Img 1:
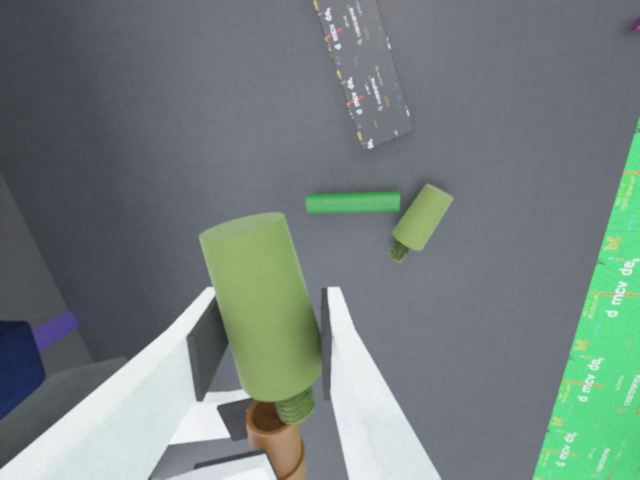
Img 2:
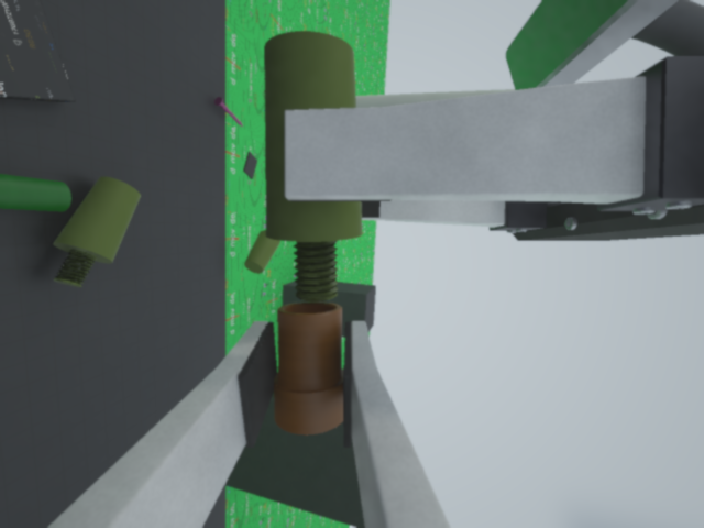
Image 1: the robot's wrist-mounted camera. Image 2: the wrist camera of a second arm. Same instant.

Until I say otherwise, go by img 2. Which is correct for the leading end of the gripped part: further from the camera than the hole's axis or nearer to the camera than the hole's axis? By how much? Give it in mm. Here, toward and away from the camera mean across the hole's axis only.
further, 10.3 mm
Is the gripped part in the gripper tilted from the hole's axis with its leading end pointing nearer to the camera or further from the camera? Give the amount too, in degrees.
further, 10 degrees
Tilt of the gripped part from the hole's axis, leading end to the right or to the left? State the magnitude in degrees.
right, 1 degree
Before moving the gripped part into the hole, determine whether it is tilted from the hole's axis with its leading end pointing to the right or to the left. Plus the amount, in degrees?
right, 1 degree
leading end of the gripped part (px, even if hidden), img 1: [297, 407]
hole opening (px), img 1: [272, 410]
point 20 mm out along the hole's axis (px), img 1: [268, 372]
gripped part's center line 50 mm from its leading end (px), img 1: [265, 302]
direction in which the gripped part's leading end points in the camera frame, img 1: [0.20, 0.93, 0.30]
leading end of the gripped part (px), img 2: [316, 294]
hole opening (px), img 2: [310, 307]
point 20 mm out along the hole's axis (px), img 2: [309, 248]
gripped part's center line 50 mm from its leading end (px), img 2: [312, 152]
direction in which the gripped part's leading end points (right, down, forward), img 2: [0.00, 0.97, 0.23]
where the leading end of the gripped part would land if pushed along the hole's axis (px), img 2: [316, 301]
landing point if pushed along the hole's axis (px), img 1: [297, 411]
